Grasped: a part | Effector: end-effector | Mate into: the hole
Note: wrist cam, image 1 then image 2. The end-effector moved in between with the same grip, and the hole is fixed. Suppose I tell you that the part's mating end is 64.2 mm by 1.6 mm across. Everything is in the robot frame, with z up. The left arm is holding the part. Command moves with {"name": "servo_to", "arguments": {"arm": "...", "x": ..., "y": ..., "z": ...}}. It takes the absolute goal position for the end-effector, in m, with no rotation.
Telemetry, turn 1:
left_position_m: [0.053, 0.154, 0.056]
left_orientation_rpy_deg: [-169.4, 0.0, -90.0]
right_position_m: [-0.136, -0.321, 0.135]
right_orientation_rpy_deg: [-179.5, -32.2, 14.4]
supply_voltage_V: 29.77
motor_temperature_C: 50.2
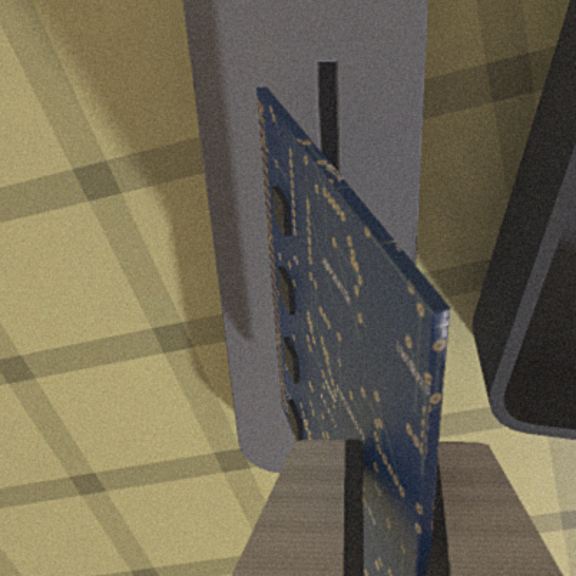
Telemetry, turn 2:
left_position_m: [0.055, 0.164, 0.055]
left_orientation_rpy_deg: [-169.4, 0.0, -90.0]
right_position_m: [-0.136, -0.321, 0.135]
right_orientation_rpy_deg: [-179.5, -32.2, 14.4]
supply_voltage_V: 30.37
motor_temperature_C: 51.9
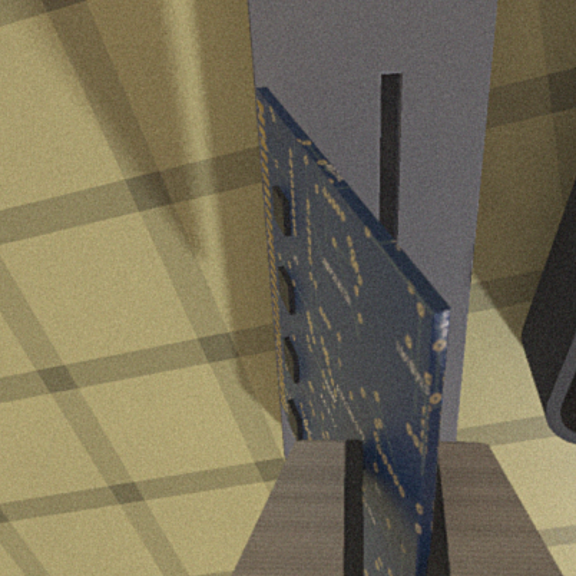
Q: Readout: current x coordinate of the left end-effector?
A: 0.055 m
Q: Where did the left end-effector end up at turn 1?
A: [0.053, 0.154, 0.056]
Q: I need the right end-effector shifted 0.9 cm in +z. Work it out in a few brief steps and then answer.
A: Now at [-0.136, -0.321, 0.135]
Move by [0.000, 0.000, 0.009]
x: -0.136 + 0.000 = -0.136
y: -0.321 + 0.000 = -0.321
z: 0.135 + 0.009 = 0.144
=> {"name": "servo_to", "arguments": {"arm": "right", "x": -0.136, "y": -0.321, "z": 0.144}}
